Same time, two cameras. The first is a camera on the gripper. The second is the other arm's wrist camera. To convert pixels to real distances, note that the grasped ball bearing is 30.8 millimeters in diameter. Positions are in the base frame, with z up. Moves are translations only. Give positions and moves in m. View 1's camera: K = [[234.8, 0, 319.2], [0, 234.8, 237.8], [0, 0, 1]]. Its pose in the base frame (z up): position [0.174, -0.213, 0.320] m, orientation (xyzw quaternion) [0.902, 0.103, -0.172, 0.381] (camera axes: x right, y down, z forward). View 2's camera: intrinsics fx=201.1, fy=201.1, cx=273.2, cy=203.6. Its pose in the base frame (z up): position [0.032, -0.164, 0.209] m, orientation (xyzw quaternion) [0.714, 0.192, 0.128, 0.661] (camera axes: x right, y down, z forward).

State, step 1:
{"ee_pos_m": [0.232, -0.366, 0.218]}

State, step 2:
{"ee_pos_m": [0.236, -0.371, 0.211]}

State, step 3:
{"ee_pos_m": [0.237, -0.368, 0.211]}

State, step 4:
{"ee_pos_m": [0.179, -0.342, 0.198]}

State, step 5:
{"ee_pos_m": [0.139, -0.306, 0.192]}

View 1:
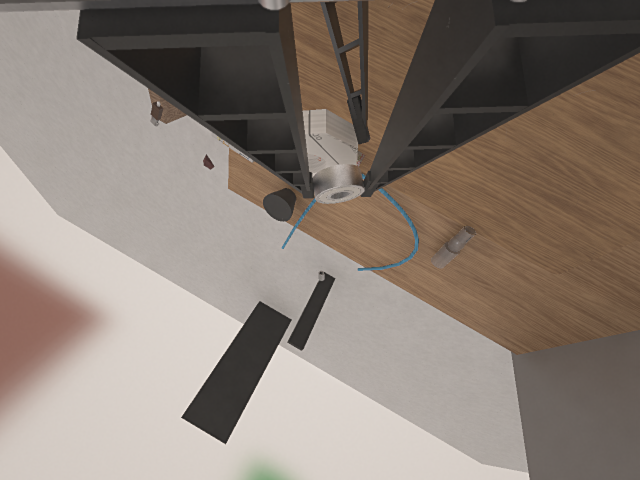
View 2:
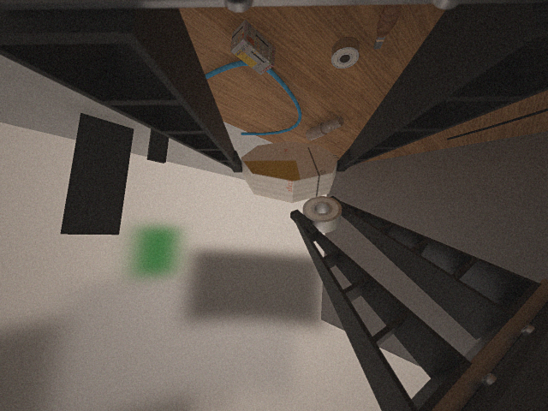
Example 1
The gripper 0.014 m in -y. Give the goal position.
[0.139, -0.320, 0.192]
